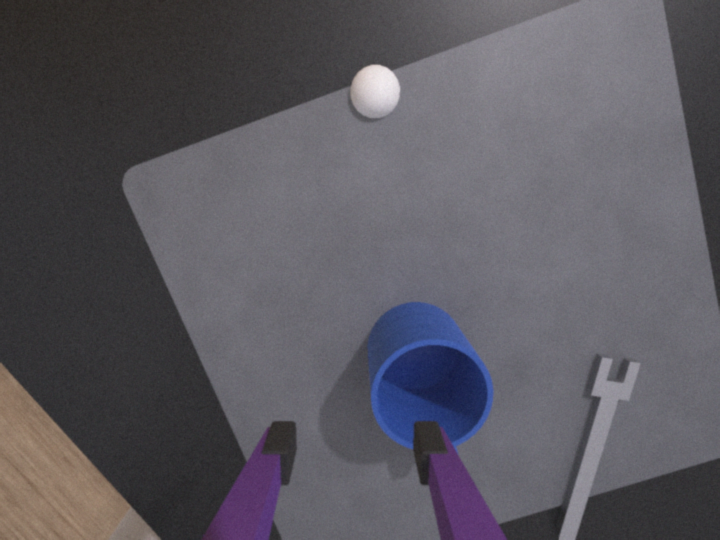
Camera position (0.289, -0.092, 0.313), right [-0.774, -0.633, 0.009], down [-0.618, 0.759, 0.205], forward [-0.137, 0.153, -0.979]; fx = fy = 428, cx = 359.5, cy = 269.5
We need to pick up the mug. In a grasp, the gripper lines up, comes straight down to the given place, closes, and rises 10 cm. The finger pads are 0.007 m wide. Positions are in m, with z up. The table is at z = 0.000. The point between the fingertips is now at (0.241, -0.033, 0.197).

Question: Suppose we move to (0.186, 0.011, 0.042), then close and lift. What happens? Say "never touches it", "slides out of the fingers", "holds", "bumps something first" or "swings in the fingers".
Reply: holds

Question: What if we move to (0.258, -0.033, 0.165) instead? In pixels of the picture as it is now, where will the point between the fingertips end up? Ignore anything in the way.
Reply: (319, 359)

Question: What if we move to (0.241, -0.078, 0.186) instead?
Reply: (446, 313)
